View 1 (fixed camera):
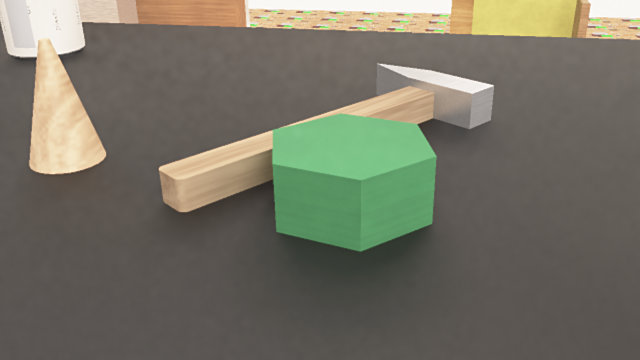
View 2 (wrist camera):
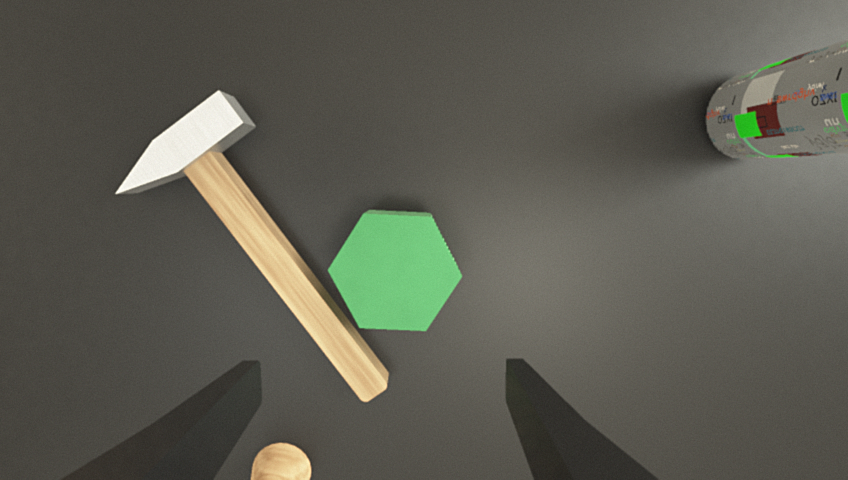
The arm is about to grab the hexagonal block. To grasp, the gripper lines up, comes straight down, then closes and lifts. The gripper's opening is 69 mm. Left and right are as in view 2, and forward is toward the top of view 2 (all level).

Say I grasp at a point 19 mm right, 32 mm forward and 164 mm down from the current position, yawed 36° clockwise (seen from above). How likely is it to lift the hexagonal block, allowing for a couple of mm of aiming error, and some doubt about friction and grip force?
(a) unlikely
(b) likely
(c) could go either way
a
